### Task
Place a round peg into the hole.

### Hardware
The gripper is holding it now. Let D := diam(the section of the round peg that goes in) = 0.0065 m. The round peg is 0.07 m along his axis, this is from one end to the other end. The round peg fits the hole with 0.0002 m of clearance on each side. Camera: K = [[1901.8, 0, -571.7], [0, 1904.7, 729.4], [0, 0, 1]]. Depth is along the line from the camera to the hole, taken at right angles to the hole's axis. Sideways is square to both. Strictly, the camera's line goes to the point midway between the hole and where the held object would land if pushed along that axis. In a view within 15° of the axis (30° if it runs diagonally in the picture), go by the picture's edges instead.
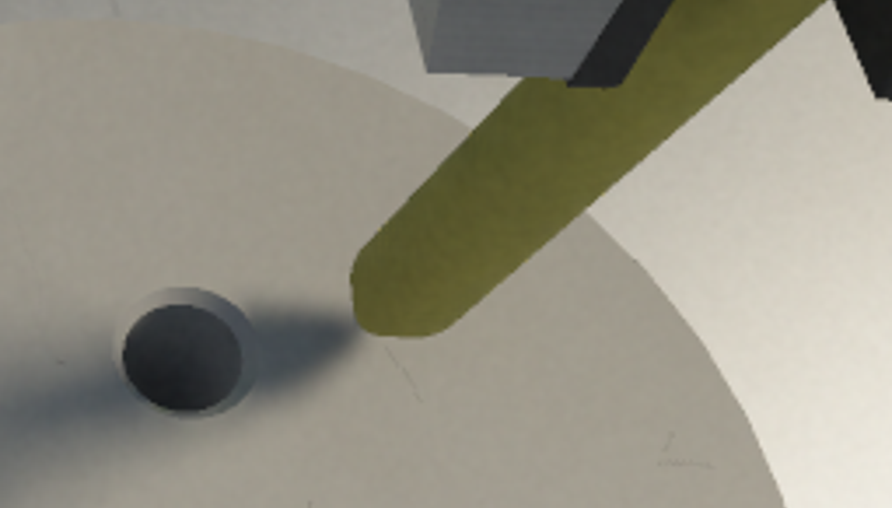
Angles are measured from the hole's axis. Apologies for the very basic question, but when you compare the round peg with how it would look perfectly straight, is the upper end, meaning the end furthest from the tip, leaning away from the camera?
No

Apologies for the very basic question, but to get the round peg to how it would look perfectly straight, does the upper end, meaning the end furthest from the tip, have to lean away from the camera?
Yes

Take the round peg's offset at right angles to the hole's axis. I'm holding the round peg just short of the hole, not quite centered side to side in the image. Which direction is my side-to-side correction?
Leftward.

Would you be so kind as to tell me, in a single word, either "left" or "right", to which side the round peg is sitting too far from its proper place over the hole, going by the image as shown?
right

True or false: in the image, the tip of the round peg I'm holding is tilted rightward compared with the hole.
False

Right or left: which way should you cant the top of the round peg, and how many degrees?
Left, 2 degrees

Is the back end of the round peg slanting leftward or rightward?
It slants rightward.

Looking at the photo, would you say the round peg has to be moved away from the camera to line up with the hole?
No

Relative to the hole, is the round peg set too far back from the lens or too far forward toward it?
Too far back from the lens, 7.9 mm.
